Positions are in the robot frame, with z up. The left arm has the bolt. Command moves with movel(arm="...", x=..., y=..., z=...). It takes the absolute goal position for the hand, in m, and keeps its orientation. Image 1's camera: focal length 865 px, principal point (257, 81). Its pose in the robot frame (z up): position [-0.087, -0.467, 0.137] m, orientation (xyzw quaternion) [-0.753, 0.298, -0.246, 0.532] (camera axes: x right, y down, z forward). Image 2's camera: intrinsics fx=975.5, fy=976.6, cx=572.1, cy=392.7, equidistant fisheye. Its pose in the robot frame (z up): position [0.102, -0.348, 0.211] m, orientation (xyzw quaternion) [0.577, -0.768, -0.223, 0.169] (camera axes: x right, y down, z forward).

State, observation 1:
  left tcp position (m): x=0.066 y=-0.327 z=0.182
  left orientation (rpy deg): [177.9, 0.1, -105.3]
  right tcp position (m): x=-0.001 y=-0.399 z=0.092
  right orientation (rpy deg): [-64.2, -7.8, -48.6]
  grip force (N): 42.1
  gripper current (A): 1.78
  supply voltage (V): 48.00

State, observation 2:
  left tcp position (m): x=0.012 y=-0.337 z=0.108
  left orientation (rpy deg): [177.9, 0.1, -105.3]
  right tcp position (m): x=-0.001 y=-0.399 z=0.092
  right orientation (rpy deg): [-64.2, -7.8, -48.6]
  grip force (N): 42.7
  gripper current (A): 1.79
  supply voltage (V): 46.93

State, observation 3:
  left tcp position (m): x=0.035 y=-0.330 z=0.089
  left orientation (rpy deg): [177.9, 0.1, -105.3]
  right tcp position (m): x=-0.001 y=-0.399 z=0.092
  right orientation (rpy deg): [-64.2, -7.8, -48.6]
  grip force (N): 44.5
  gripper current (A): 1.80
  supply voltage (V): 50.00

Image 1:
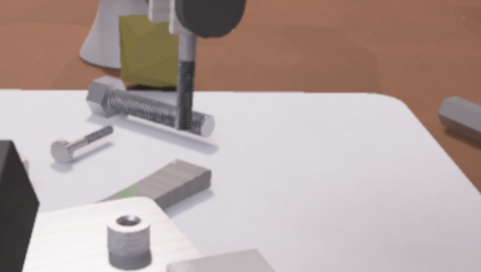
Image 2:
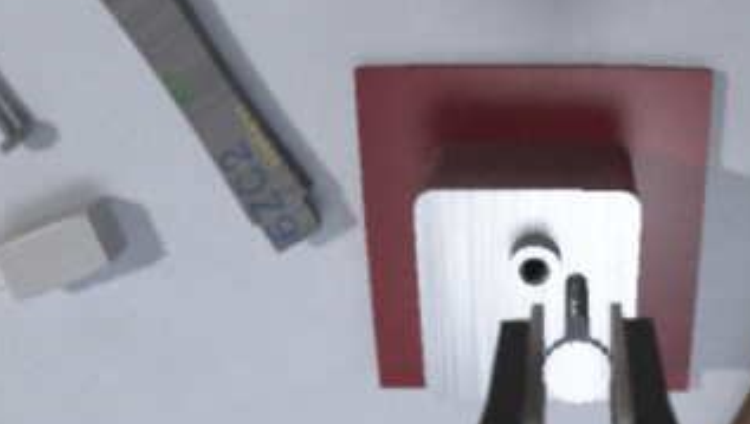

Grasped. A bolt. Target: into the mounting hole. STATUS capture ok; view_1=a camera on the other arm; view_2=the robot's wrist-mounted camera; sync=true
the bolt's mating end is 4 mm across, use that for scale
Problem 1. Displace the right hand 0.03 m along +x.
movel(arm="right", x=0.029, y=-0.399, z=0.092)
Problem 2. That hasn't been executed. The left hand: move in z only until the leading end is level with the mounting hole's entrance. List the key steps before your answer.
Now at x=0.035 y=-0.330 z=0.089
Move by x=0.000 y=0.000 z=-0.025
x: 0.035 + 0.000 = 0.035
y: -0.330 + 0.000 = -0.330
z: 0.089 - 0.025 = 0.064
Answer: movel(arm="left", x=0.035, y=-0.330, z=0.064)
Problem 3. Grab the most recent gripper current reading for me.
1.80 A
